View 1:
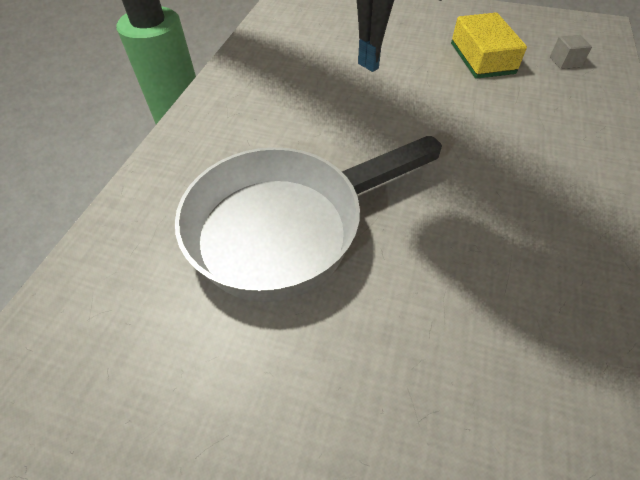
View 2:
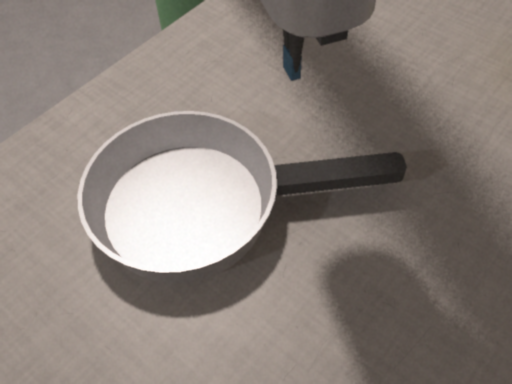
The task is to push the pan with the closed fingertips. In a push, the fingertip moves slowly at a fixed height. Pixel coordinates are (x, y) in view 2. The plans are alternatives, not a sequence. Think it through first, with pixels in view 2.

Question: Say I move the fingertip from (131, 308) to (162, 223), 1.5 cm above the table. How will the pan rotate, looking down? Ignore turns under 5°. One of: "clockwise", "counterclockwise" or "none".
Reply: Center of mass: (191, 200)
Looking along the push, its line passes 1.6 cm left of the center of mass.
Pushing on the left turns it clockwise.
Answer: clockwise

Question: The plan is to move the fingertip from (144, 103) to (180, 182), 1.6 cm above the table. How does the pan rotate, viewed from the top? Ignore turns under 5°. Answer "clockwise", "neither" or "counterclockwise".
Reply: Center of mass: (191, 200)
Looking along the push, its line passes 0.2 cm right of the center of mass.
That leaves almost no lever to turn it.
Answer: neither
